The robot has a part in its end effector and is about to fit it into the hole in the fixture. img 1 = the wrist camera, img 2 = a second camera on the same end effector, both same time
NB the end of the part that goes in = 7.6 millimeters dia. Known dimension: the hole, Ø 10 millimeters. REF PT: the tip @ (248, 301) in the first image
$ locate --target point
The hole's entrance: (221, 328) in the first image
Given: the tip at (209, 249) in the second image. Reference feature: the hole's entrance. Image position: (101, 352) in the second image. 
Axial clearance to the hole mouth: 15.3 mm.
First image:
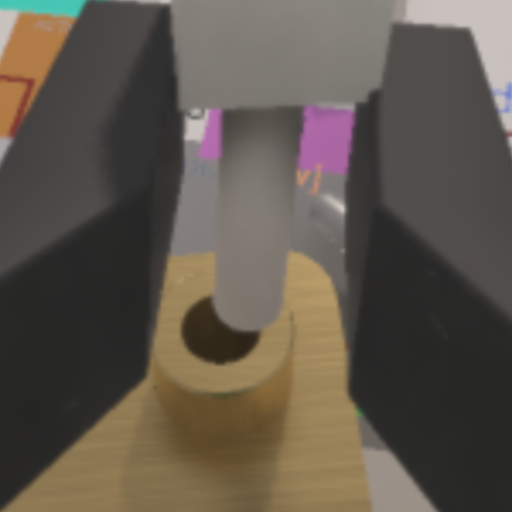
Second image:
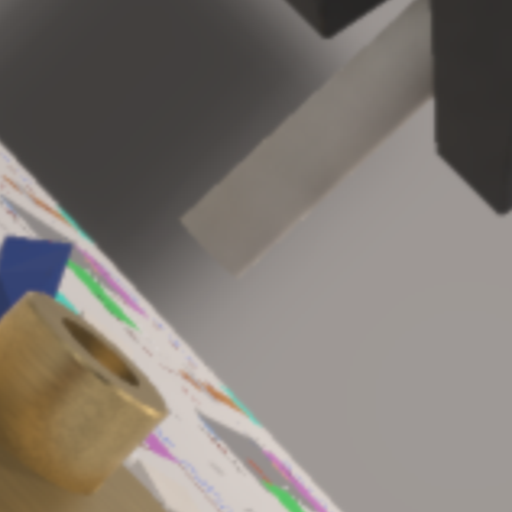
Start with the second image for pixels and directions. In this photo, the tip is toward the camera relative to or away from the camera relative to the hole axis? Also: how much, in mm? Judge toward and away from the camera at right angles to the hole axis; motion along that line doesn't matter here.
Toward, 6.9 mm
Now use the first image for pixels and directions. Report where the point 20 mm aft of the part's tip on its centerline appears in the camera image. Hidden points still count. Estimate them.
(256, 189)
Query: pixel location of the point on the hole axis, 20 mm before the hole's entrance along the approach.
(215, 231)
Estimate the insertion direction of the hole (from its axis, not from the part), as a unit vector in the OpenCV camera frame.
[0.03, 0.69, 0.72]
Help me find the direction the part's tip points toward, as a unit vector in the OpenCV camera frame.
[-0.03, 0.69, 0.72]
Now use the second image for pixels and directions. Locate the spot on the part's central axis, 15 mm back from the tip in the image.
(326, 140)
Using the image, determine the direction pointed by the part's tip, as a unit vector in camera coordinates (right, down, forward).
[-0.73, 0.68, 0.02]
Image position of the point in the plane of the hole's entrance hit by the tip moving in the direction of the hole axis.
(96, 366)
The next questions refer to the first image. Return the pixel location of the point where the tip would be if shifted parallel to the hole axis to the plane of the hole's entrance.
(250, 372)
